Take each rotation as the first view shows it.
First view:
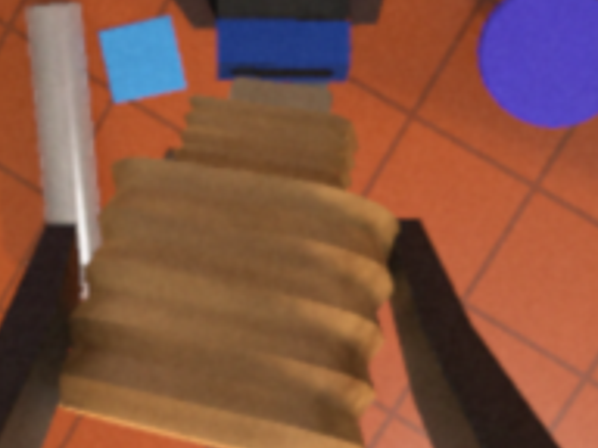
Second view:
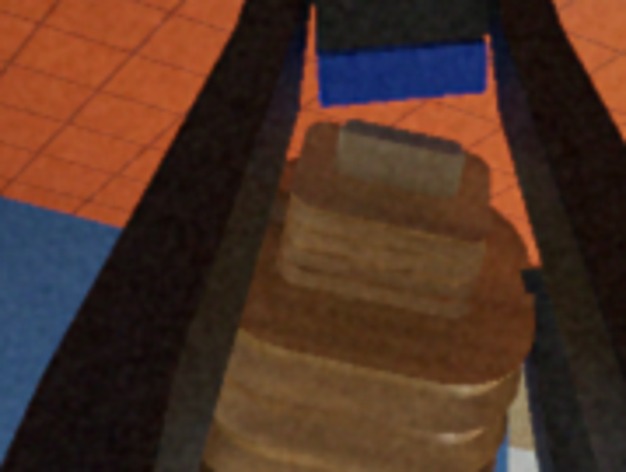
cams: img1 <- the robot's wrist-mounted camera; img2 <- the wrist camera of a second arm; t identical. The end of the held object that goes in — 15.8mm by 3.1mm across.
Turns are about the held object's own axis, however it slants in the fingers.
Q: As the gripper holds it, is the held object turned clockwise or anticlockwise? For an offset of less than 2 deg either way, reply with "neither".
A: anticlockwise
